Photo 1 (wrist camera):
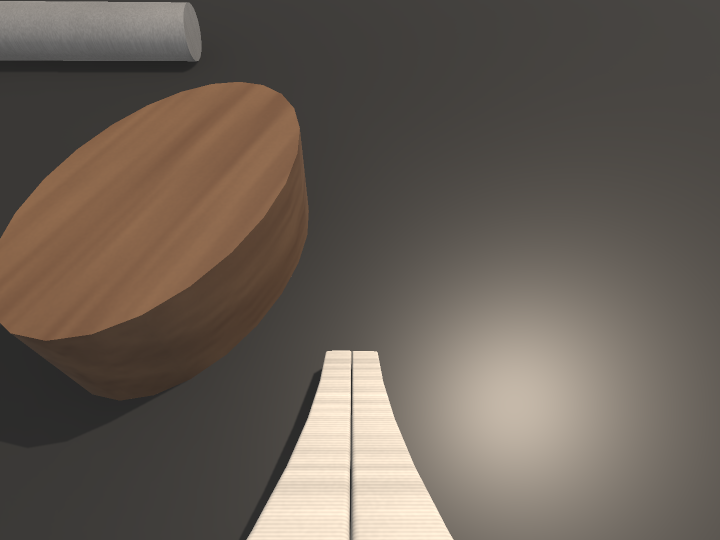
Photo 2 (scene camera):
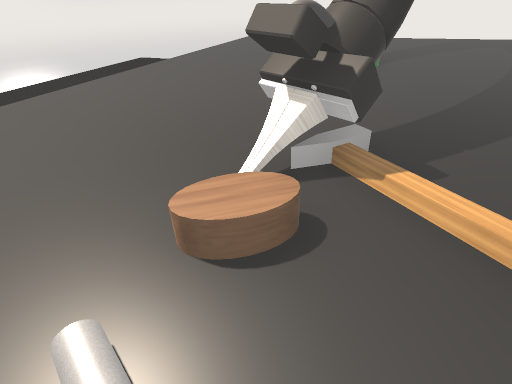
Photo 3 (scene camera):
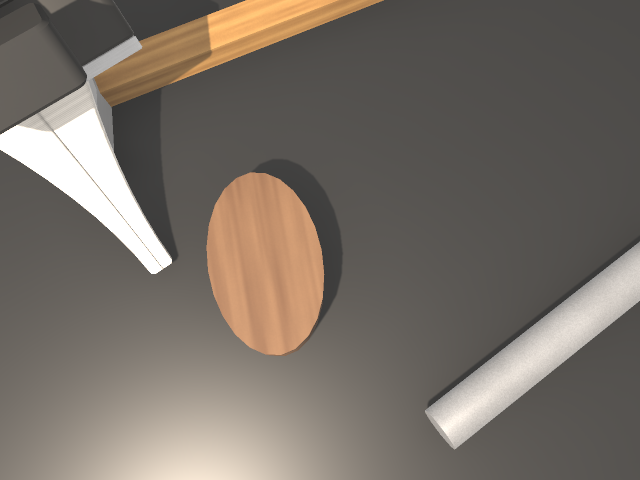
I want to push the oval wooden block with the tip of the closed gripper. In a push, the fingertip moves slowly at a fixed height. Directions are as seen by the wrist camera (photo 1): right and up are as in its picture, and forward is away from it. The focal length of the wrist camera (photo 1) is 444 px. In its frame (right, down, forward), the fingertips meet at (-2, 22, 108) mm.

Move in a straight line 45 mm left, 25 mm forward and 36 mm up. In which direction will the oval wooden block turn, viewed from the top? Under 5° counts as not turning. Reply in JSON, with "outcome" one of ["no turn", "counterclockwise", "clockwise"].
{"outcome": "counterclockwise"}
